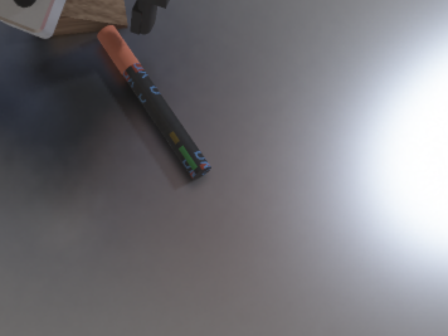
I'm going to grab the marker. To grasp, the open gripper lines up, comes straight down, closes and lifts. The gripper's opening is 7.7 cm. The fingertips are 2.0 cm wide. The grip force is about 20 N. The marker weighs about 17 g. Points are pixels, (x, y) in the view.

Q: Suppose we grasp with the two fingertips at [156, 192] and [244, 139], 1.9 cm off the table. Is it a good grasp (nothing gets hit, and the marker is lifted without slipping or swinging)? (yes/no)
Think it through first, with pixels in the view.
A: Way in: clear.
Between the pads: nothing. They close 0.3 cm short of it.
Answer: no
